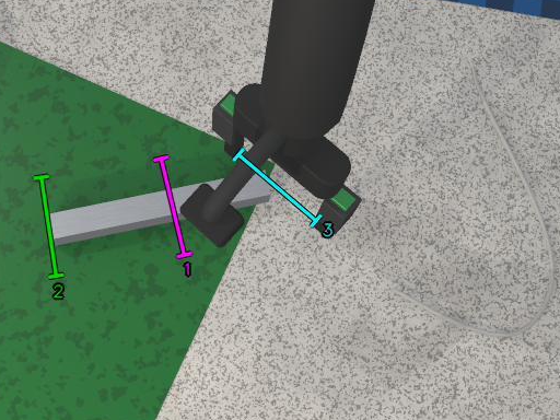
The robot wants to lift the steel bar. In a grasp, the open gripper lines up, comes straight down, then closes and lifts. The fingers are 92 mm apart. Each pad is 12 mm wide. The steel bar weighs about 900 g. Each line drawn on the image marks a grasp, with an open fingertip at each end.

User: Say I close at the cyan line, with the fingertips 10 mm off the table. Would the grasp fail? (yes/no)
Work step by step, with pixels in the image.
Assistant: Open fingertips: (238, 154) and (316, 220)
Way in: clear.
The fingers overlap it by 15 mm from their tips.
They only catch its edge, so the first finger pushes it aside.
Answer: yes
